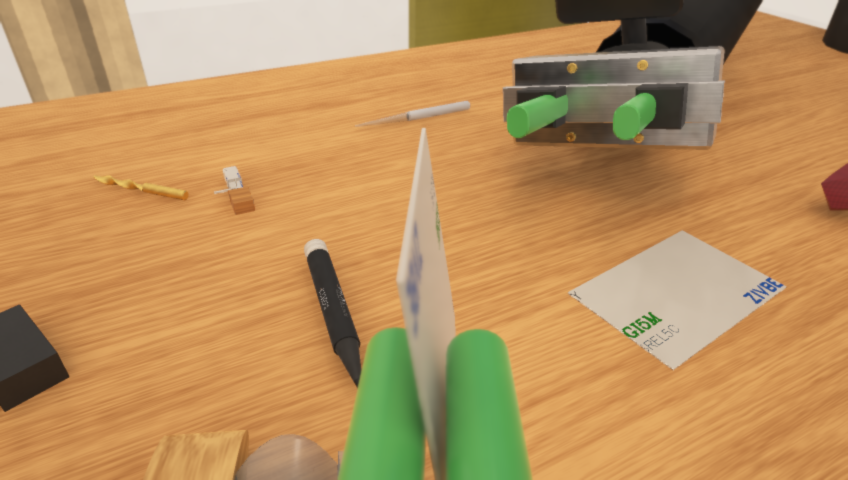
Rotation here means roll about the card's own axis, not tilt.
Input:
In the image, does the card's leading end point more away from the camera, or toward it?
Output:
Away

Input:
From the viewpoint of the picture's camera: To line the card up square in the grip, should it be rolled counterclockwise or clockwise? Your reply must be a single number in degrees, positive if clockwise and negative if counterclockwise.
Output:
9

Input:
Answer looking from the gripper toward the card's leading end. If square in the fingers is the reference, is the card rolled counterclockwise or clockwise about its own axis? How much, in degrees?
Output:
Counterclockwise, 9°

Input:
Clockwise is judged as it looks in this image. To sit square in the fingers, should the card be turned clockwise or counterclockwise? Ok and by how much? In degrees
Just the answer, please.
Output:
Clockwise, 9°
